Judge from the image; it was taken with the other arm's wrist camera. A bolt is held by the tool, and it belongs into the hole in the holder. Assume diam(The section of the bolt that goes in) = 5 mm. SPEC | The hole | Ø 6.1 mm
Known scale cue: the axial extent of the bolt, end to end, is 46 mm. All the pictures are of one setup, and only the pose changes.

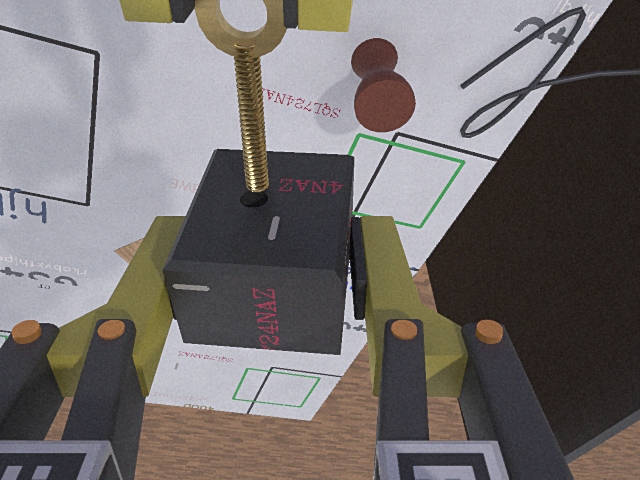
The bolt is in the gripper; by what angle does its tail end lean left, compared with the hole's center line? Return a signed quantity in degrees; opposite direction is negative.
-1
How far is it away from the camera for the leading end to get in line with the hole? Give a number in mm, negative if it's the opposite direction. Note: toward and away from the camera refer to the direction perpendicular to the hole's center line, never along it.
-3
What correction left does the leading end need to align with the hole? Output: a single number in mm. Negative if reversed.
1
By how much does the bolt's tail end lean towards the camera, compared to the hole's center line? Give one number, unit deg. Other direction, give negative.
0

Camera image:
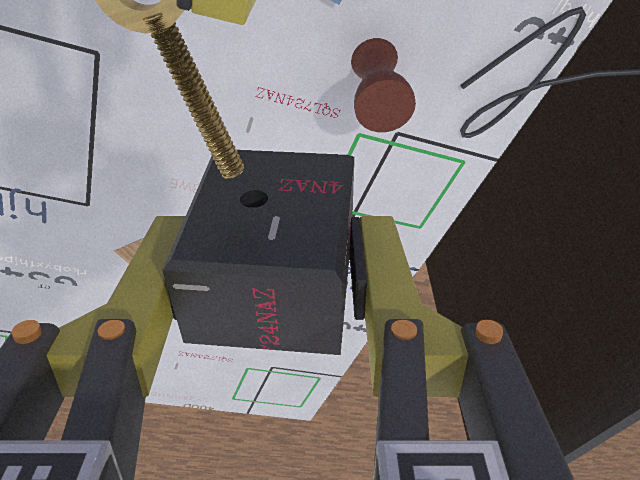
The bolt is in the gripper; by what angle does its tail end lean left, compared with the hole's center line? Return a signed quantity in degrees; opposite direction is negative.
16
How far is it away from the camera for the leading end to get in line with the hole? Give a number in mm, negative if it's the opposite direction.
2
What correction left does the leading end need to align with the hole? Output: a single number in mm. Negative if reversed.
-3
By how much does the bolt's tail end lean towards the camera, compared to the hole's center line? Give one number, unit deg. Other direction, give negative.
-6
